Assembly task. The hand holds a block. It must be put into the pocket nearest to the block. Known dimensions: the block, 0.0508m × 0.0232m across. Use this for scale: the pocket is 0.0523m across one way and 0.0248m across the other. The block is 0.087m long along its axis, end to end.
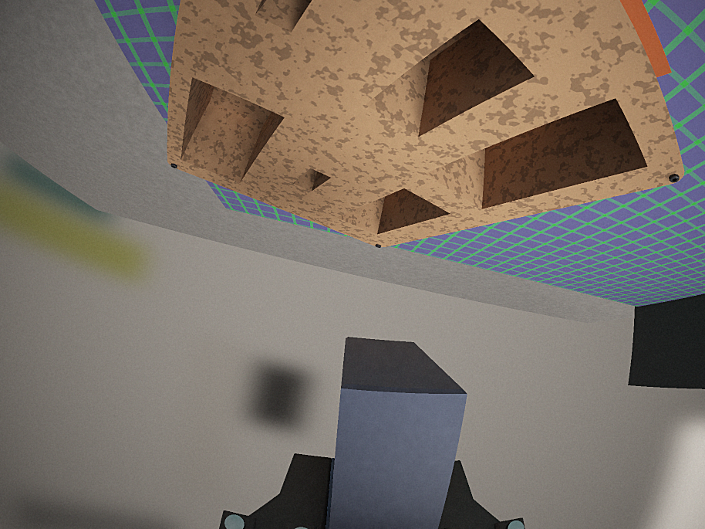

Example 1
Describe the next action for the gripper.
Swing the block's tail end 5° left and 11° toward the camera, pivoting on its tip. Twist it 29° clockwise, as seen from its tail end. Shift the block 3 mm right and 9 mm toward the camera. Then slide it straight in.

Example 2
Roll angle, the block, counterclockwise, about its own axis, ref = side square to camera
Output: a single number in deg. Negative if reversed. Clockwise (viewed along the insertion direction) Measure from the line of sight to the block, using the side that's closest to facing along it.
-8

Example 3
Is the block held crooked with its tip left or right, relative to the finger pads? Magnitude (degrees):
0°
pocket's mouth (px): (443, 88)
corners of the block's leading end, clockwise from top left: (348, 336), (413, 342), (463, 389), (345, 383)
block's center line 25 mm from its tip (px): (379, 443)
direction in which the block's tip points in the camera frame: [0.10, -0.99, 0.09]

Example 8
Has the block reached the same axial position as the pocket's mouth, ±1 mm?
no
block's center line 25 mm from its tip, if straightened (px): (370, 448)
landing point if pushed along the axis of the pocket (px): (432, 105)
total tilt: 12°
